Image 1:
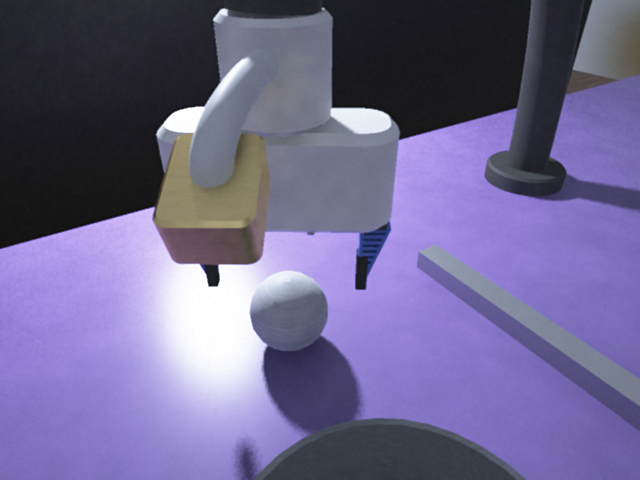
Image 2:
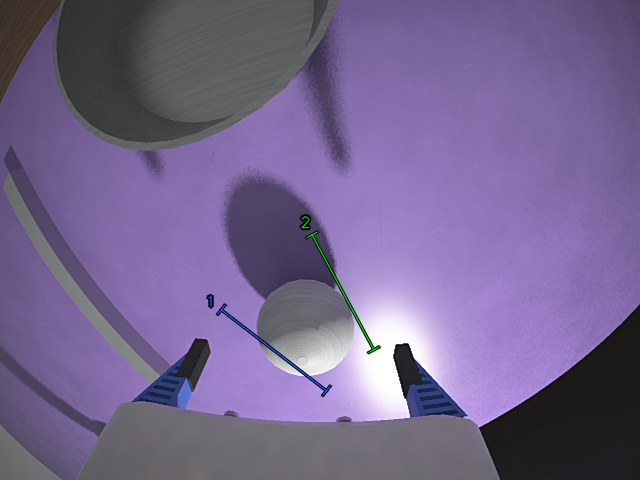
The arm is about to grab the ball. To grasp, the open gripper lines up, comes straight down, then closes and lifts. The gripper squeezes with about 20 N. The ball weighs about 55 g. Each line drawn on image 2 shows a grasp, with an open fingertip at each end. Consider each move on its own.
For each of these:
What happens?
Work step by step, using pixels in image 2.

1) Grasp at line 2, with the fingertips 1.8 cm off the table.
Open fingertips: (312, 234) and (373, 349)
Way in: clear.
The fingers overlap it by 2.3 cm from their tips.
They only catch its edge, so the first finger pushes it aside.
Answer: A finger catches its edge, and pushes it aside.

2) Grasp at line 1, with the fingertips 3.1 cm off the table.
Open fingertips: (221, 309) and (326, 390)
Way in: clear.
The fingers overlap it by 1.3 cm from their tips.
They meet a corner or a slope.
That's too steep for friction to hold.
Answer: It slips out as the fingers close.
